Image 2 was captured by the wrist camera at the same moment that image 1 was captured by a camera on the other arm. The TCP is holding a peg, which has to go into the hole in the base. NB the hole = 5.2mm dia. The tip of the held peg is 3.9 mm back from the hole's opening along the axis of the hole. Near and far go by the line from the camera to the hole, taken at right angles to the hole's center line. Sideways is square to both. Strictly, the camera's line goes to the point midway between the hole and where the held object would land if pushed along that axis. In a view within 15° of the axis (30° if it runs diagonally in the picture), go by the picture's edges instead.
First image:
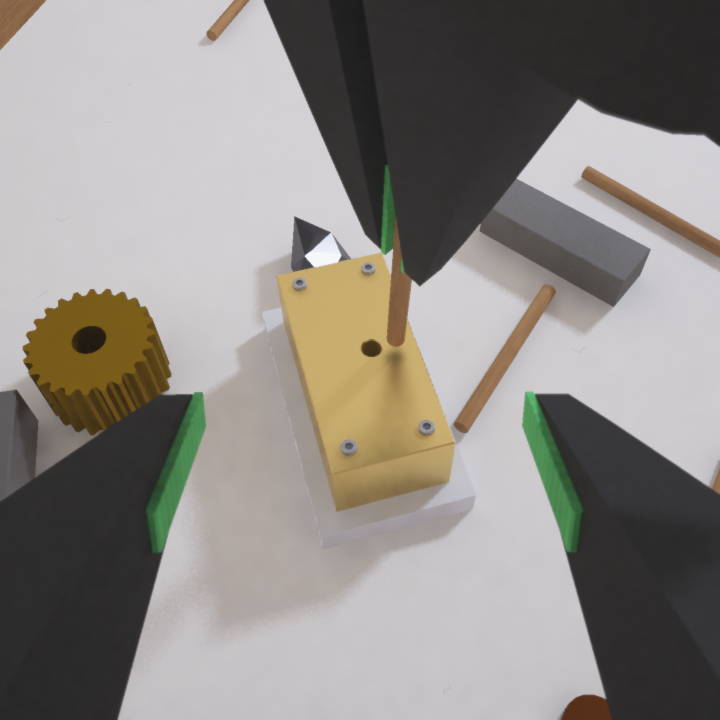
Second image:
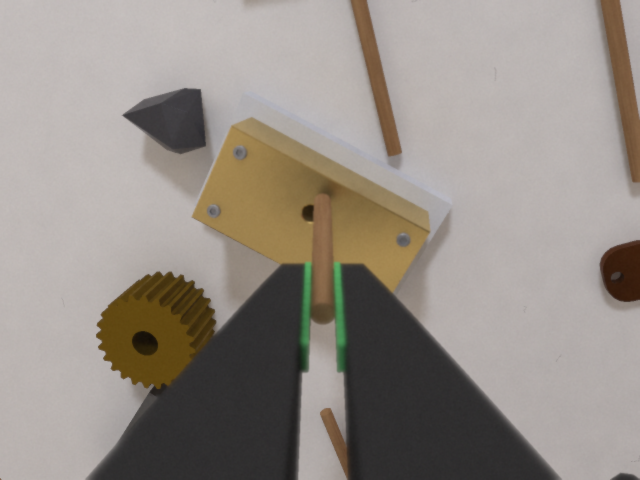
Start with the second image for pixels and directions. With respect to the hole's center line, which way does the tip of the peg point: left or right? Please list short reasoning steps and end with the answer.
Tip at (322, 201)
50 mm back along its center line: (322, 293)
If it were straight, that would be at (284, 267)
The difference has a component of 46.8 px right
At about 5.18 px/mm, that's 46.8 / 5.18 = 9.0 mm
Its tail end leans asin(9.0 / 50) = 10° that way, so its tip points left
Answer: left
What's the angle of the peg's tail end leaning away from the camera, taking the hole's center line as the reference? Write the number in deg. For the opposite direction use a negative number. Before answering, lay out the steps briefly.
Tip at (322, 201)
50 mm back along its center line: (322, 293)
If it were straight, that would be at (284, 267)
The difference has a component of 4.1 px away from the camera
At about 4.73 px/mm, that's 4.1 / 4.73 = 0.9 mm
Its tail end leans asin(0.9 / 50) = 1° that way, so its tip points towards the camera
Answer: +1
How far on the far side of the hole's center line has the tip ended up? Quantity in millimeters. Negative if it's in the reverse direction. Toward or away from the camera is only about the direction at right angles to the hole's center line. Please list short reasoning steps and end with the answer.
The second image: tip at (322, 201), hole at (310, 213)
The first image: tip at (395, 338), hole at (371, 348)
Let g be the gap along the axis, d the offset away from the second image's camera, and s the offset to the right in the second image
s ≈ 1.1 mm
In the second image it looks -4.5 mm out along the axis: 0.32 g + 0.95 d - 0.01 s = -4.5
In the first image it looks 2.3 mm out along the axis: 0.57 g - 0.17 d - 0.81 s = 2.3
Solving: g = 3.8 mm, d = -6.0 mm
Answer: -6.0
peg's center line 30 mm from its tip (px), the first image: (401, 281)
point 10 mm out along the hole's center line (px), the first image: (371, 325)
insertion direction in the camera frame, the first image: [0.02, 0.56, 0.83]
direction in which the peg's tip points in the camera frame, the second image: [0.00, -0.42, 0.91]
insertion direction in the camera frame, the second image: [0.15, -0.31, 0.94]
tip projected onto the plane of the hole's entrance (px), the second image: (324, 198)
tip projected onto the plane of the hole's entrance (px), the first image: (395, 347)
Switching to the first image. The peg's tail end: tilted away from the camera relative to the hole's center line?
no
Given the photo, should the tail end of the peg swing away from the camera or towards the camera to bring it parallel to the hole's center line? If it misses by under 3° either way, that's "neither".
away
